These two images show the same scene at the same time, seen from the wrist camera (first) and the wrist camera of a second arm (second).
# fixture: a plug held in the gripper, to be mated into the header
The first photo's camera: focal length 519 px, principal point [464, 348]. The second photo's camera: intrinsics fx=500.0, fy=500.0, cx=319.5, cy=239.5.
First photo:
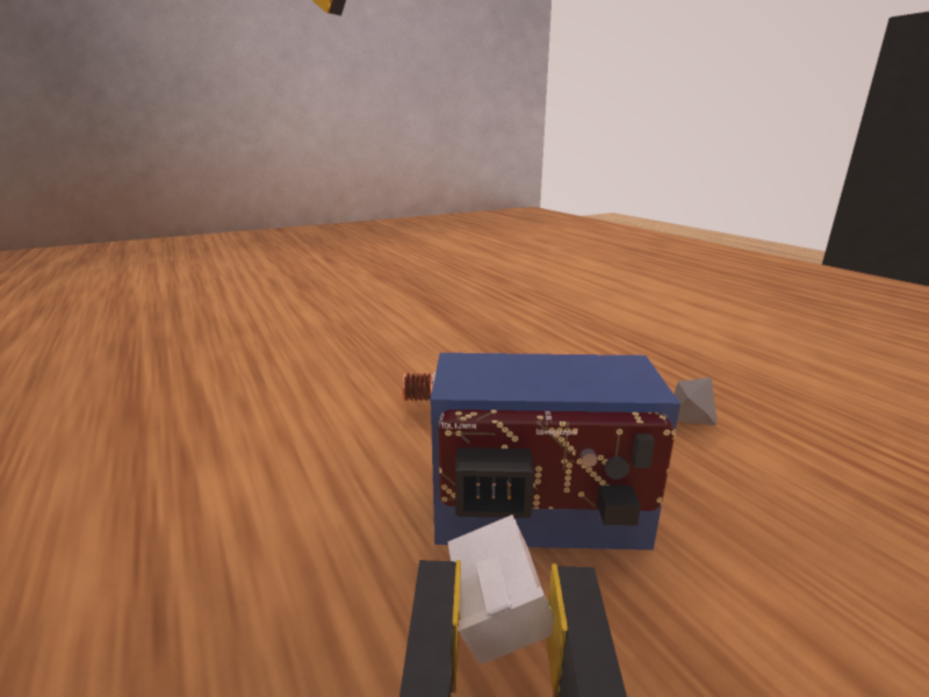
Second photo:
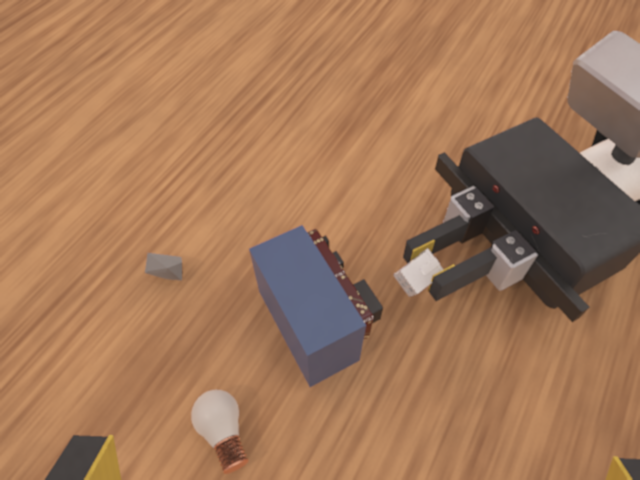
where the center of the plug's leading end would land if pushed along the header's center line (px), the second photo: [374, 299]
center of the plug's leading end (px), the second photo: [404, 284]
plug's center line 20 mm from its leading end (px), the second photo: [429, 265]
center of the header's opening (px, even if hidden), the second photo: [372, 299]
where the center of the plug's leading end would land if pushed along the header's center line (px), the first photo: [487, 487]

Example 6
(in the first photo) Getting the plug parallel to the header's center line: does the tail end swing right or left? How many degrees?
left, 11°

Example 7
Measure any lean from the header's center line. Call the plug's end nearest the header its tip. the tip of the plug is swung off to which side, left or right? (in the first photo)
left
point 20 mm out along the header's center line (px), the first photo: [495, 551]
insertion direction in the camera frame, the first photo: [0.03, -0.39, 0.92]

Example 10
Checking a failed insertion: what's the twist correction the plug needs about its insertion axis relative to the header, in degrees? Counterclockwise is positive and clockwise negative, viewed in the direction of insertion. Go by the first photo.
-22°

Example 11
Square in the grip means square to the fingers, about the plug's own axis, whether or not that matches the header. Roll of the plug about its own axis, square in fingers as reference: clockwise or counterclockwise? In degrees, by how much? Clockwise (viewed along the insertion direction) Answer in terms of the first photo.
counterclockwise, 23°
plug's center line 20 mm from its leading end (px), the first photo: [508, 621]

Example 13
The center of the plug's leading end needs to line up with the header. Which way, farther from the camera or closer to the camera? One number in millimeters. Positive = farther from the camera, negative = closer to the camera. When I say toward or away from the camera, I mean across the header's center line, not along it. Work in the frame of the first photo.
+2.3
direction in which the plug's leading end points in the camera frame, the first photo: [-0.15, -0.41, 0.90]
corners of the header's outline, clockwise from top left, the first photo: [463, 476], [525, 477], [523, 512], [463, 511]

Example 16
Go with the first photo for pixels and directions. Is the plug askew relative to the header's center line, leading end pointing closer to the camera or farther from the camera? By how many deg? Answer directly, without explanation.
closer, 2°

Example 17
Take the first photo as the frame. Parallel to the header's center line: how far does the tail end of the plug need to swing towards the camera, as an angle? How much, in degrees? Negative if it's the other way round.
+2
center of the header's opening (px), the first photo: [493, 494]
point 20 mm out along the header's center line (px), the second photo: [402, 283]
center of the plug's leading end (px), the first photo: [488, 543]

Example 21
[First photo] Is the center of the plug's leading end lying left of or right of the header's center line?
left

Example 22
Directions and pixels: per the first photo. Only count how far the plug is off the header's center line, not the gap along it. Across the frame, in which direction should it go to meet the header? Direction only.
right
